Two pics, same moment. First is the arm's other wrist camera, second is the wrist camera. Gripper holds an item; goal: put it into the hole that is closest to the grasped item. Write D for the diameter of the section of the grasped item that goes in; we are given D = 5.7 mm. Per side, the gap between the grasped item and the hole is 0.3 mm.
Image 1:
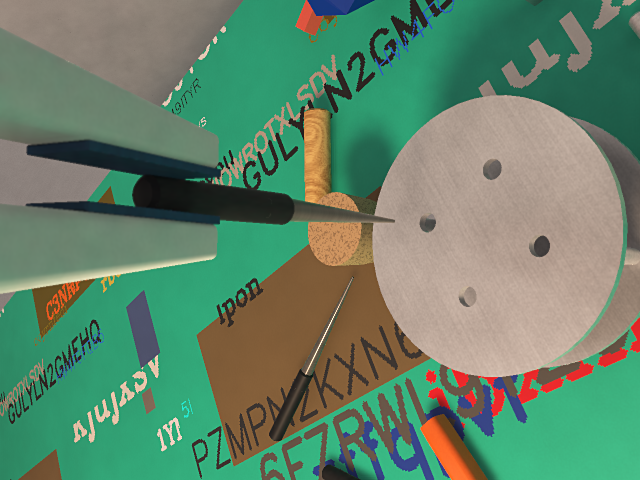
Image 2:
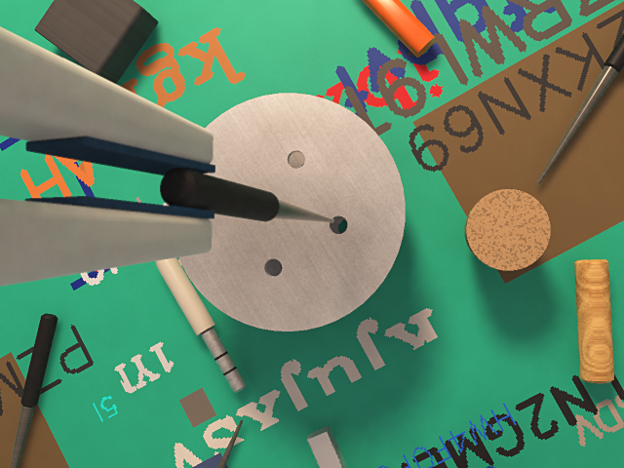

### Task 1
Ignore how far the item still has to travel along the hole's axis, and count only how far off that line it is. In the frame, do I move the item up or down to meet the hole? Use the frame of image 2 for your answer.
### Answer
down

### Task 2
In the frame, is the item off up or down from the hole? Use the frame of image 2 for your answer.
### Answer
up

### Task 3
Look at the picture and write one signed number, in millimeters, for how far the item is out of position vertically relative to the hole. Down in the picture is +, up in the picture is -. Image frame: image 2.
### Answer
-1 mm

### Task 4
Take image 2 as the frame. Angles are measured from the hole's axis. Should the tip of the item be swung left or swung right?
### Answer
It should be swung left.
